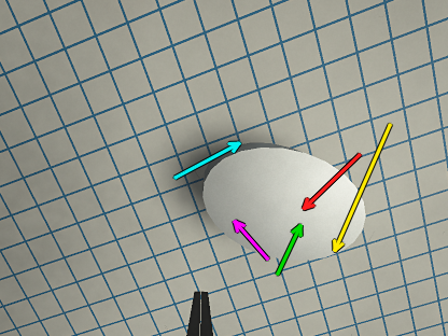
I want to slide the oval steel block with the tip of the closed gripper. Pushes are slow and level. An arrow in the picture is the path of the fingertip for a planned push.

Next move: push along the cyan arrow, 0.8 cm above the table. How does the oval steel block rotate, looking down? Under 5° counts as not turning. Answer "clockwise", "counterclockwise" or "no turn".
clockwise

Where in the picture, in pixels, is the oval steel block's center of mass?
(277, 198)

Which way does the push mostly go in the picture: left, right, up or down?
right
